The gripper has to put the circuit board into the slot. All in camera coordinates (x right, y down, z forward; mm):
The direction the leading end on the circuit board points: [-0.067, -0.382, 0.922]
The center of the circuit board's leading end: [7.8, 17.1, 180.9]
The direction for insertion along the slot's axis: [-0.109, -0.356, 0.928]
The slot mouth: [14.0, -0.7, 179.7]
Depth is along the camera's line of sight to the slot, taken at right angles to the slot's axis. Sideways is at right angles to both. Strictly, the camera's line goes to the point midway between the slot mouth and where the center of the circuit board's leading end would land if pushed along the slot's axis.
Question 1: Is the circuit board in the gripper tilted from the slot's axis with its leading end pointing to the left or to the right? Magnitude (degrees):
right, 3°
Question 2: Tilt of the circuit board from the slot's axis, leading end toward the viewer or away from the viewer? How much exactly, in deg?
toward, 1°
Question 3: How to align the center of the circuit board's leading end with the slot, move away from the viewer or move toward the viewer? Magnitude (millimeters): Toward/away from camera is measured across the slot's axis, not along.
toward, 13 mm
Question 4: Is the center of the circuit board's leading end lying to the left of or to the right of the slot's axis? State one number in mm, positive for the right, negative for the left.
-13
